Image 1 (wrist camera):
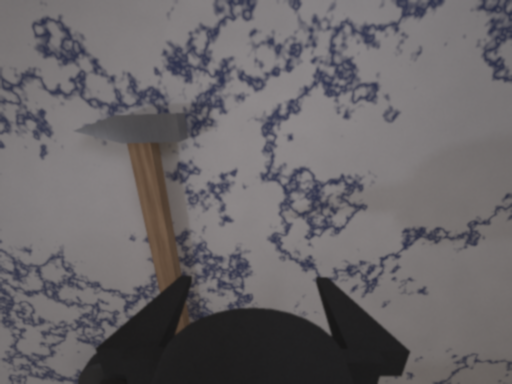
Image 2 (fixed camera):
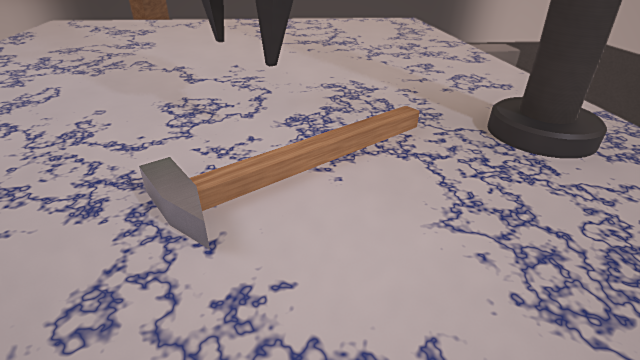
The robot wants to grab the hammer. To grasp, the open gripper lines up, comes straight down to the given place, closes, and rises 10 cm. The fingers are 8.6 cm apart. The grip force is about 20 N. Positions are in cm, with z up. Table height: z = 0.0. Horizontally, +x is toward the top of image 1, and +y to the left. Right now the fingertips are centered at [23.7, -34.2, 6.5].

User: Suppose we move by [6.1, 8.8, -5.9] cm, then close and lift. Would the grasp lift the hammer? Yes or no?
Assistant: Yes

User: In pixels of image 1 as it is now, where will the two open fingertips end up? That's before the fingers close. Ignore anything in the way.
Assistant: [99, 171] and [201, 172]

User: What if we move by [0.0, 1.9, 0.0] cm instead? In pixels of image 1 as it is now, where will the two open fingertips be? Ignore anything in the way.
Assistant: [163, 278] and [288, 279]
